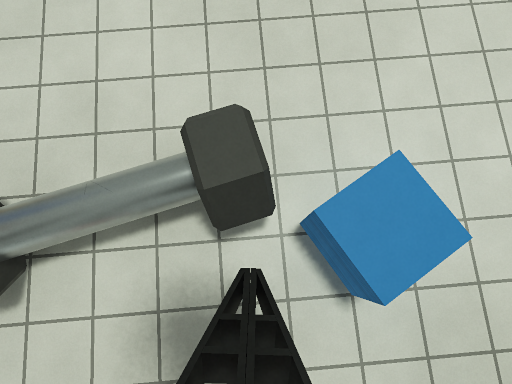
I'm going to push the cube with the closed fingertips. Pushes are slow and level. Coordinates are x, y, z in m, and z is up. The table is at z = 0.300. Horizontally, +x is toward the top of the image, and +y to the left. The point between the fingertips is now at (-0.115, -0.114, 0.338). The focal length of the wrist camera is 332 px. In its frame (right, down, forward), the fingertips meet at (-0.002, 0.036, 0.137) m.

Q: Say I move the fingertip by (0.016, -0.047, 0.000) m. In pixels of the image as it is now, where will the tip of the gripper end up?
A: (361, 241)

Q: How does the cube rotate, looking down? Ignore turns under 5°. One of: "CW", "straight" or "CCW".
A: straight

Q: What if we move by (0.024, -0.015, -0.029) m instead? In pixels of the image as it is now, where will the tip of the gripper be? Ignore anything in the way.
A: (280, 229)
